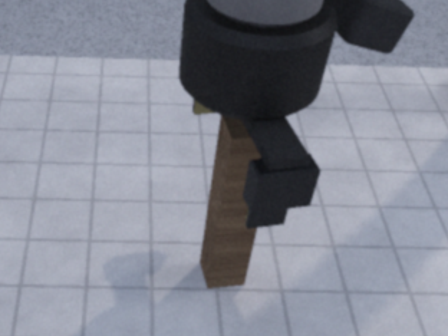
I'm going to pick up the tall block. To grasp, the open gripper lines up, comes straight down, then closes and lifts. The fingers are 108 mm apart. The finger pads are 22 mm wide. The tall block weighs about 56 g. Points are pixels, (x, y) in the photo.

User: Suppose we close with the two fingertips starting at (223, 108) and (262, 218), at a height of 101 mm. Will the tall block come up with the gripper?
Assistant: Yes
